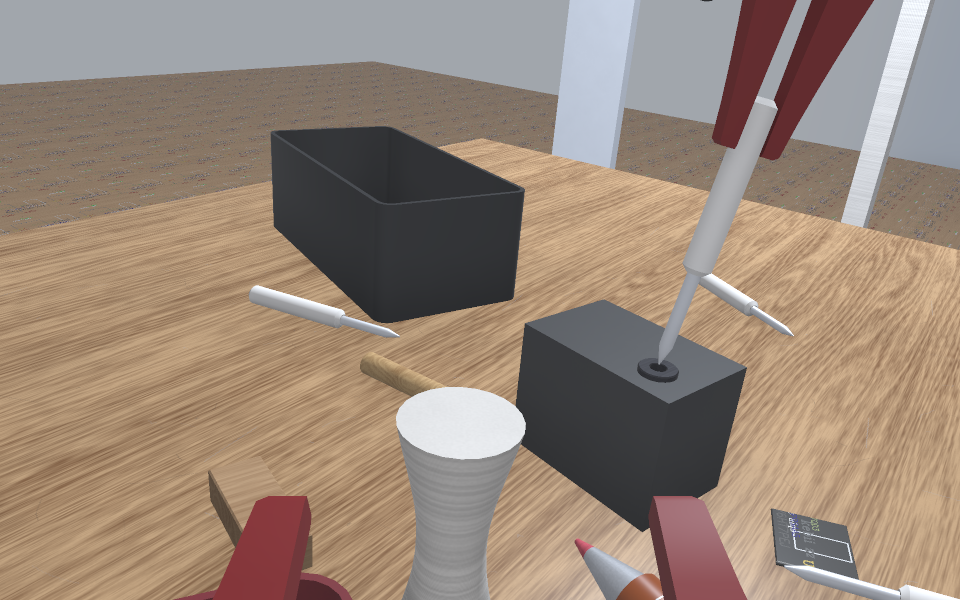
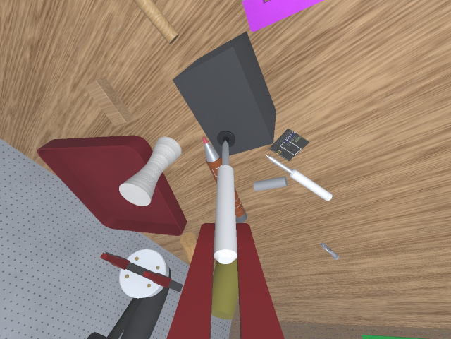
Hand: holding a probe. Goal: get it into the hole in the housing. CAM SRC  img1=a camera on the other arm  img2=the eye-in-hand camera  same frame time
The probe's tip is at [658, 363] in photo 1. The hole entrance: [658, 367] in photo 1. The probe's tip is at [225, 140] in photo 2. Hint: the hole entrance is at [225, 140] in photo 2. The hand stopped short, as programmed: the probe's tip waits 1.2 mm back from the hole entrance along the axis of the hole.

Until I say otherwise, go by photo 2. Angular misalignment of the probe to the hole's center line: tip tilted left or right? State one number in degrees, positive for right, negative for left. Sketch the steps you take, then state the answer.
Tip at [225, 140]
50 mm back along its center line: [225, 186]
If it were straight, that would be at [206, 187]
The difference has a component of 16.7 px right
At about 1.72 px/mm, that's 16.7 / 1.72 = 9.7 mm
Its back end leans asin(9.7 / 50) = 11° that way, so its tip points left
Answer: -11
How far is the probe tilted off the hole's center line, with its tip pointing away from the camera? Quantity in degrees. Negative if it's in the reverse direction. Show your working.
Tip at [225, 140]
50 mm back along its center line: [225, 186]
If it were straight, that would be at [206, 187]
The difference has a component of 6.3 px closer to the camera
At about 1.14 px/mm, that's 6.3 / 1.14 = 5.5 mm
Its back end leans asin(5.5 / 50) = 6° that way, so its tip points farther from the camera
Answer: 6
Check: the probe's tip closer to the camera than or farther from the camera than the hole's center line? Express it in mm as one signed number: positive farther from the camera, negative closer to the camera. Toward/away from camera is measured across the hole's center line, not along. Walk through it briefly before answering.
Photo 2: tip at [225, 140], hole at [225, 140]
Photo 1: tip at [658, 363], hole at [658, 367]
Let g be the gap along the axis, d the offset away from photo 2's camera, and s the offset to the right in photo 2
s ≈ -0.1 mm
In photo 2 it looks 0.5 mm out along the axis: 0.58 g + 0.81 d = 0.5
In photo 1 it looks 1.2 mm out along the axis: 0.89 g - 0.44 d + 0.09 s = 1.2
Solving: g = 1.2 mm, d = -0.3 mm
Answer: -0.3
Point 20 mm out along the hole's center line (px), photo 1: [668, 315]
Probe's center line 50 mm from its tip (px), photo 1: [712, 230]
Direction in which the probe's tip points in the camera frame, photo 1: [-0.28, 0.91, 0.31]
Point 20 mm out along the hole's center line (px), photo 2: [219, 155]
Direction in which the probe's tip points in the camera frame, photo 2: [0.00, -0.63, 0.77]
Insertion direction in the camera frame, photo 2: [0.22, -0.65, 0.73]
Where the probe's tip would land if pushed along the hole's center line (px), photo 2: [225, 139]
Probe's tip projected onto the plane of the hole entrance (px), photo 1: [658, 366]
